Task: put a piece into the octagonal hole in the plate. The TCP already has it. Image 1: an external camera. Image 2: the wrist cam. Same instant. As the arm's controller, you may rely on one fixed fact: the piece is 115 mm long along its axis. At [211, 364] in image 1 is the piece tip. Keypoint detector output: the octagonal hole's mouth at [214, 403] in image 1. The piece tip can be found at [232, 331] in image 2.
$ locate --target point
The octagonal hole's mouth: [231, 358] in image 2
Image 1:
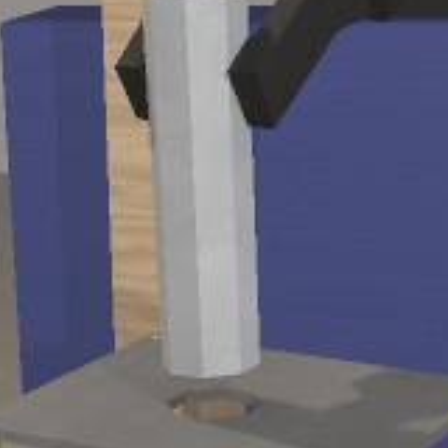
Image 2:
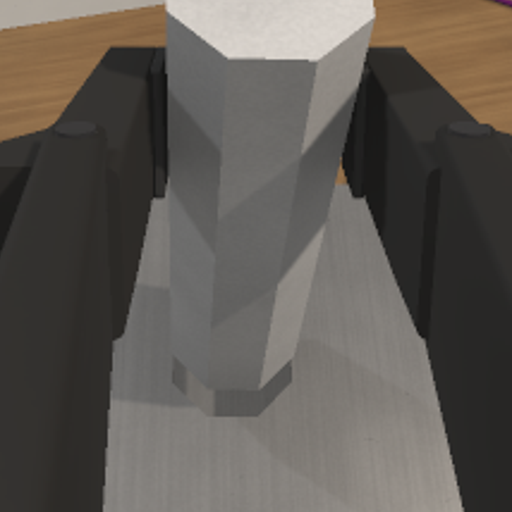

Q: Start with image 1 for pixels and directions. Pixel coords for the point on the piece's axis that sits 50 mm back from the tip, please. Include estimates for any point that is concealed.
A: [203, 208]

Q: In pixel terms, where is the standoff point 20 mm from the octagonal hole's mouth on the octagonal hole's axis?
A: [213, 343]

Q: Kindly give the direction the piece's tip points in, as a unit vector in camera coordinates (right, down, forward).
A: [0.07, 0.92, 0.38]

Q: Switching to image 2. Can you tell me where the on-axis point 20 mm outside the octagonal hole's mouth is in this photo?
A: [232, 323]

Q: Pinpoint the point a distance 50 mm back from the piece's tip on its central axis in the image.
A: [244, 222]

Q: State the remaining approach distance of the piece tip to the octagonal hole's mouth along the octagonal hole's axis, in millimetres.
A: 13.5 mm

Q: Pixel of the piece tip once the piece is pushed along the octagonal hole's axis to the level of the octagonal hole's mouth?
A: [232, 354]

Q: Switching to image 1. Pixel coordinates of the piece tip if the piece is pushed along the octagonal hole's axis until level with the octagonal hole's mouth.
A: [211, 404]

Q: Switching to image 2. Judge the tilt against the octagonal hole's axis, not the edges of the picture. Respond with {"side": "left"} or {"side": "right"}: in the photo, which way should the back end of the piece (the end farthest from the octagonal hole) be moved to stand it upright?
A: {"side": "left"}

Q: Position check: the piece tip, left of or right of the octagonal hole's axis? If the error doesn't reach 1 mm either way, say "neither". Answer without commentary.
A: neither

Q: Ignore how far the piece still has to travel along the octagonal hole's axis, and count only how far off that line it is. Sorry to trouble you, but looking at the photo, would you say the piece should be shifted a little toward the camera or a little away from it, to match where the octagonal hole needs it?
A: toward

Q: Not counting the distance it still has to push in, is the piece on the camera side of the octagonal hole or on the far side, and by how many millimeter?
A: On the far side, 1.1 mm.

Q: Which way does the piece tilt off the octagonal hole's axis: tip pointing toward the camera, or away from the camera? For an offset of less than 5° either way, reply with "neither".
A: neither
